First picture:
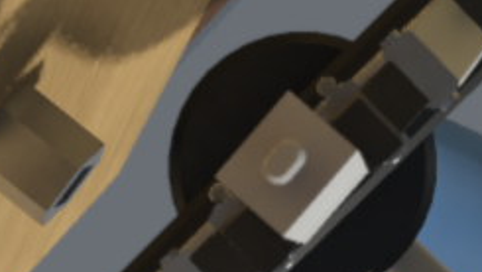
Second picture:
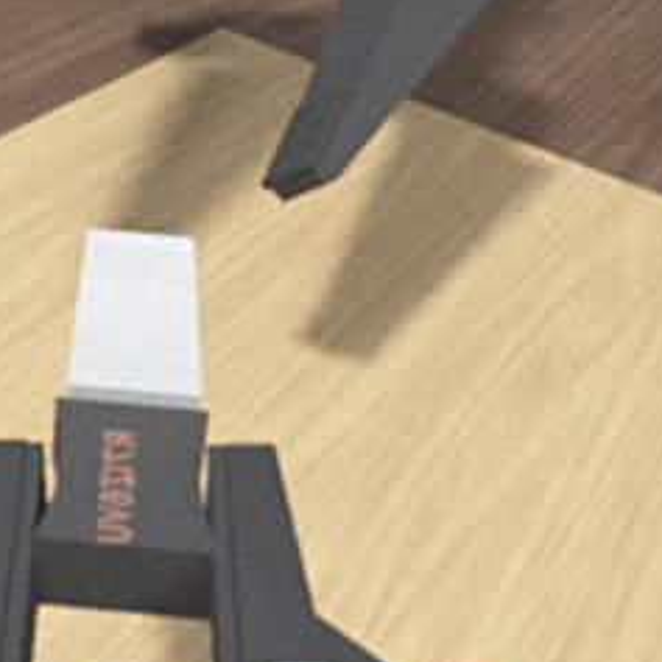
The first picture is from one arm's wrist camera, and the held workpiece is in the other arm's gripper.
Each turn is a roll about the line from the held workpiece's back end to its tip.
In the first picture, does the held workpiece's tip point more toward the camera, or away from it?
Toward

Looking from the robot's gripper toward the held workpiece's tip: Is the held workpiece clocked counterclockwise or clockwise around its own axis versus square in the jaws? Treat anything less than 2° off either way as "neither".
Clockwise
